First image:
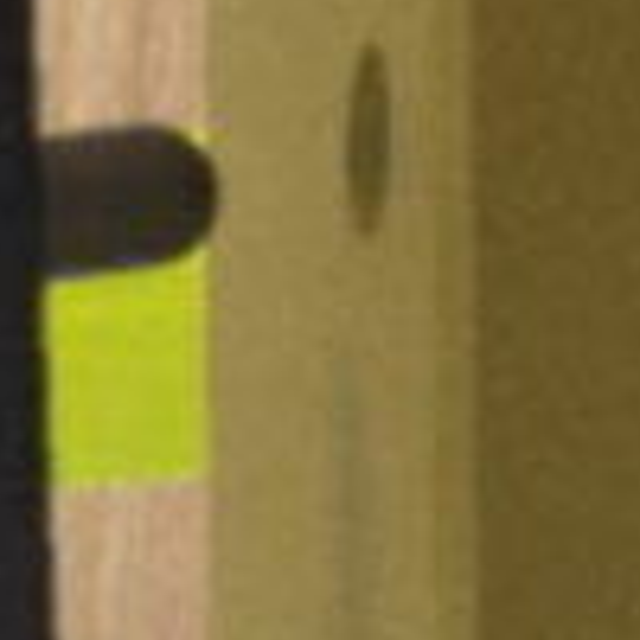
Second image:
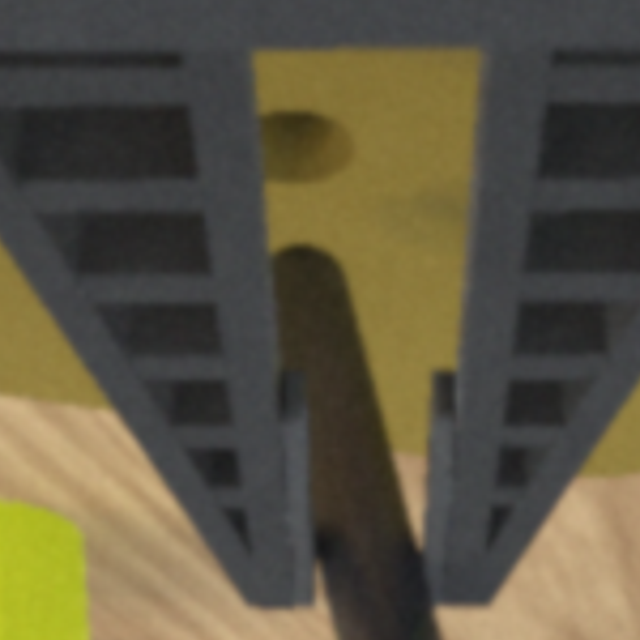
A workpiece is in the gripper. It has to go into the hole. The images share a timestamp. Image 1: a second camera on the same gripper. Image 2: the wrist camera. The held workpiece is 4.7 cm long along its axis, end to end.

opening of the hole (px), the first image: [367, 143]
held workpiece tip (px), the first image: [215, 187]
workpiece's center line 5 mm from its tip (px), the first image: [123, 199]
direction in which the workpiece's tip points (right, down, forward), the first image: [0.98, -0.13, 0.16]
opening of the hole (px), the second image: [292, 148]
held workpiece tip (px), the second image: [293, 255]
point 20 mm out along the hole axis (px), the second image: [289, 363]
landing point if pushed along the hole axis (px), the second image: [294, 186]
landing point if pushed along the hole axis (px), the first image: [346, 189]

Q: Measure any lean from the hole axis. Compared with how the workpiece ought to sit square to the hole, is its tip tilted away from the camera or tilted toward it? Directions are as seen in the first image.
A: Away from the camera

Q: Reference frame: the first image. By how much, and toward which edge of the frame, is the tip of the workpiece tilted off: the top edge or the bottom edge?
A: 8° toward the top edge

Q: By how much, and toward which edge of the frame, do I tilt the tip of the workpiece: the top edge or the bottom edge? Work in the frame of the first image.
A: 8° toward the bottom edge

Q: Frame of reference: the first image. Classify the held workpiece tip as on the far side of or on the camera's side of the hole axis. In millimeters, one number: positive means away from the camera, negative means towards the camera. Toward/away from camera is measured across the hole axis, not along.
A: 5

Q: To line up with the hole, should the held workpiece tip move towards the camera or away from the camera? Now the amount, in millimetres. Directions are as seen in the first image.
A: towards, 5 mm
